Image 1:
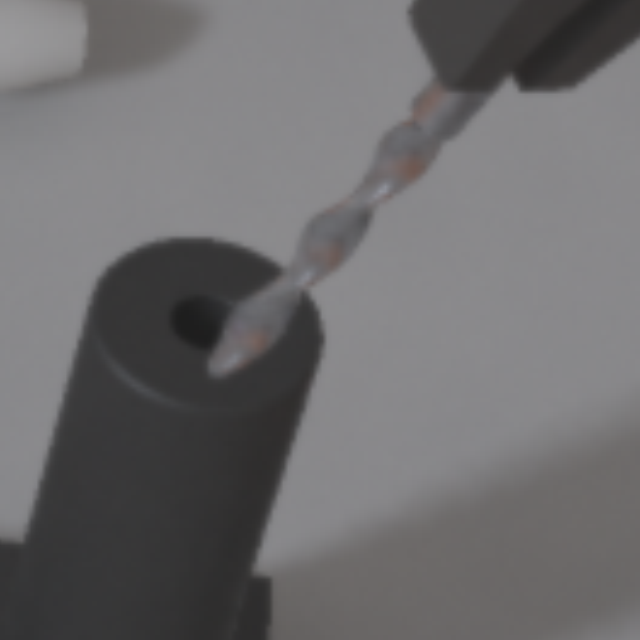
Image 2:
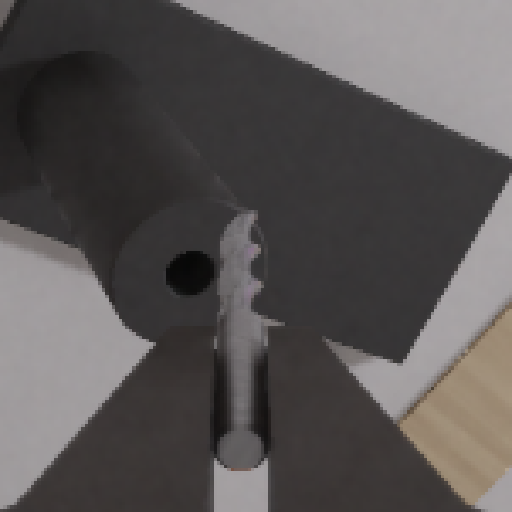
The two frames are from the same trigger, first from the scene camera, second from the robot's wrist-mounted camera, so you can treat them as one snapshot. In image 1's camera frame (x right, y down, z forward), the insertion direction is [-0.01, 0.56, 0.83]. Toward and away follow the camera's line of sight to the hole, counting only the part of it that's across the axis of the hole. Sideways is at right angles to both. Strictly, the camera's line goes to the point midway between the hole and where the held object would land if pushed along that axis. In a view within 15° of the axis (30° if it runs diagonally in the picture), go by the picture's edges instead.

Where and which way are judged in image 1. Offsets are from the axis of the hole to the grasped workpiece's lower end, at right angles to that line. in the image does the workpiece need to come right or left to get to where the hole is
left
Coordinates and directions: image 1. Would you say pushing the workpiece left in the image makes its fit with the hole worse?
No
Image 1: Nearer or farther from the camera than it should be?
nearer
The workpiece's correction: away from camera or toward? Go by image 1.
Away from the camera.
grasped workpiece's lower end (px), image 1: (221, 360)
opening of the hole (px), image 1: (207, 321)
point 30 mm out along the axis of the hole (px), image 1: (288, 49)
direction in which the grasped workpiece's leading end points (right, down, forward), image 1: [-0.35, 0.52, 0.78]
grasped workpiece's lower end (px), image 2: (240, 225)
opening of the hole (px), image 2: (190, 274)
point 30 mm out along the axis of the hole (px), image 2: (288, 416)
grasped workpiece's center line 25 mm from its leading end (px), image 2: (240, 314)
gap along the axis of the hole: 5.4 mm
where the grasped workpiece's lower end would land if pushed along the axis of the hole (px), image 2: (224, 204)
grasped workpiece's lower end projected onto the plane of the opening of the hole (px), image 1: (207, 407)
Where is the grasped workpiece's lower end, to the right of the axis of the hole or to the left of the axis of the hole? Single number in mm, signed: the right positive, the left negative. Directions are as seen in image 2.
7.3
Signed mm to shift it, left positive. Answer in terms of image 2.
7.3 mm
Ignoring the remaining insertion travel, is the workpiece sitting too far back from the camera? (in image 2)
No.
